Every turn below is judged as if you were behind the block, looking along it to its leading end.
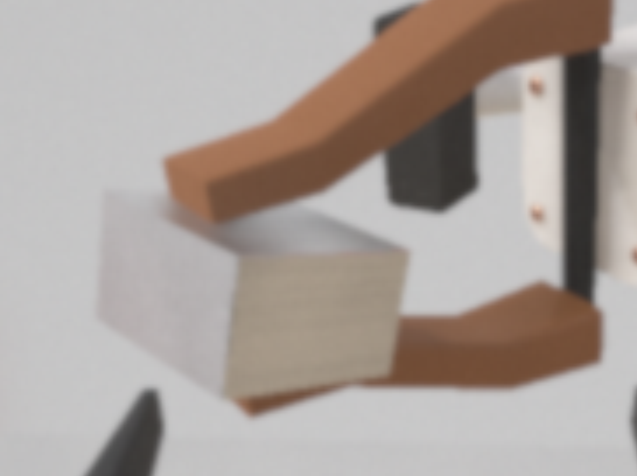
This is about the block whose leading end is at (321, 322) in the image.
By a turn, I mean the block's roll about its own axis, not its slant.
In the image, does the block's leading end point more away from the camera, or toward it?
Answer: toward

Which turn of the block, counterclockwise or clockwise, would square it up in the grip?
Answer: clockwise

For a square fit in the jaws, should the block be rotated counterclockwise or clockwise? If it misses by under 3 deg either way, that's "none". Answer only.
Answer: clockwise
